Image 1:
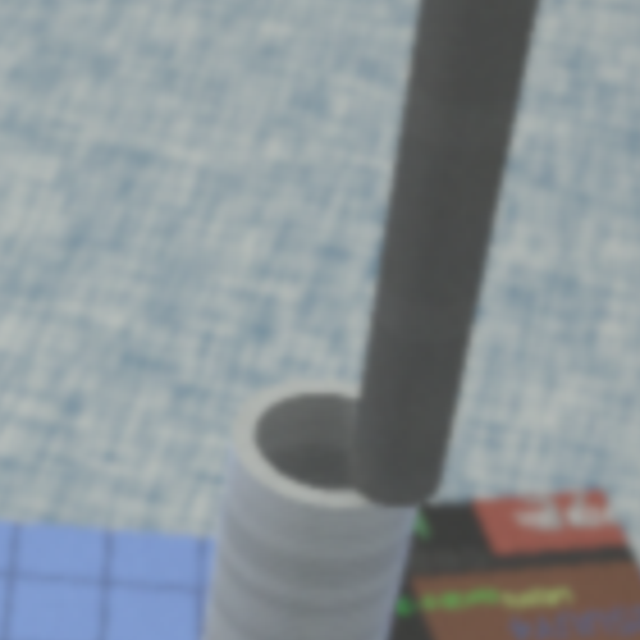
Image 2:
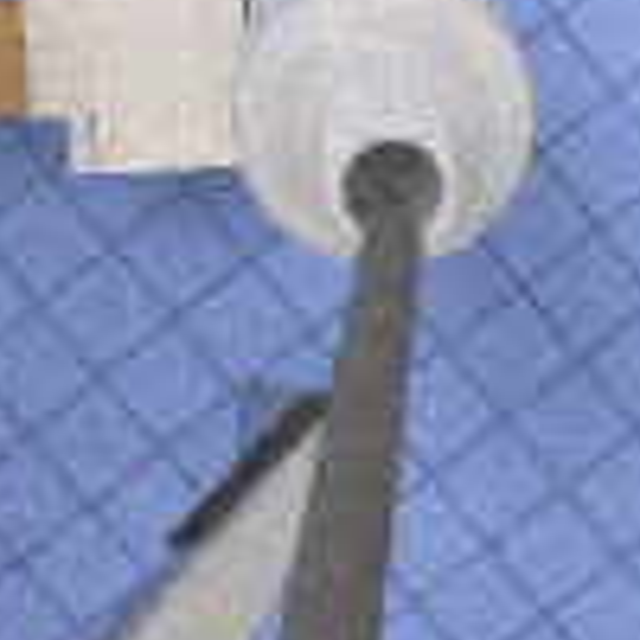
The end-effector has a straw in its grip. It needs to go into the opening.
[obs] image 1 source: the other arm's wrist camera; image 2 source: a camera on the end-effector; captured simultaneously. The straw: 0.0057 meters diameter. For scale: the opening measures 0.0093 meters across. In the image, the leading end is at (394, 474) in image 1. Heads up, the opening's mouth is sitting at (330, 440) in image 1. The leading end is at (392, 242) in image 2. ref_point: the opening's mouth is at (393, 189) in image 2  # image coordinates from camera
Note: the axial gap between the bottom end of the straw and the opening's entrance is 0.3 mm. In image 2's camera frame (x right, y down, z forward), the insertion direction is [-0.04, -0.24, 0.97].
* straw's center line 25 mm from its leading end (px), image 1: (458, 118)
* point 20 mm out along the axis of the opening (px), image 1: (383, 157)
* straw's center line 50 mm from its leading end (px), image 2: (369, 382)
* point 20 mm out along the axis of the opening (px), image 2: (399, 235)
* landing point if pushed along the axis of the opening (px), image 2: (392, 241)
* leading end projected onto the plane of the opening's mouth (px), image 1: (393, 478)

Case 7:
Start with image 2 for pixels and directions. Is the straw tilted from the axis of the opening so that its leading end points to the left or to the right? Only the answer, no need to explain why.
right

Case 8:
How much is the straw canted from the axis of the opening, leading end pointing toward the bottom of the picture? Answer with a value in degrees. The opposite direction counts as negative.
0

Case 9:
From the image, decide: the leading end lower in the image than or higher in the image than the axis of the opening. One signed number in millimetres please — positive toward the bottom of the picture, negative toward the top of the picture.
4.8

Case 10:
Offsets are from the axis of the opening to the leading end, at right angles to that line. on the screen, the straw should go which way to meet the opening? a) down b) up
b

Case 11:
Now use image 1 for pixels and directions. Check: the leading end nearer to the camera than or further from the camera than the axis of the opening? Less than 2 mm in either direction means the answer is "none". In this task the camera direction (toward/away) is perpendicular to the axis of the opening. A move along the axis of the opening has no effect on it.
nearer

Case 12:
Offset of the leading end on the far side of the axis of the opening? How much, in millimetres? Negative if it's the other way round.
-2.4
